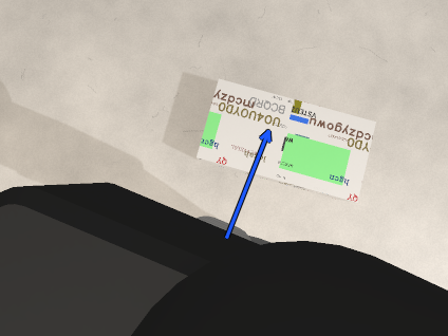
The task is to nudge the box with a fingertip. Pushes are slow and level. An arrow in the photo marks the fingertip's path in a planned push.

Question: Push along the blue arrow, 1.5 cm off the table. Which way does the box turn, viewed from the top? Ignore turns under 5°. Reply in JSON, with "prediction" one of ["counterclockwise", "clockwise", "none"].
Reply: {"prediction": "clockwise"}

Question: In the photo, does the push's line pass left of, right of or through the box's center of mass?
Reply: Left of it

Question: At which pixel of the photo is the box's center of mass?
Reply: (281, 142)

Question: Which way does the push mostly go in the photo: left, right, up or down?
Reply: up
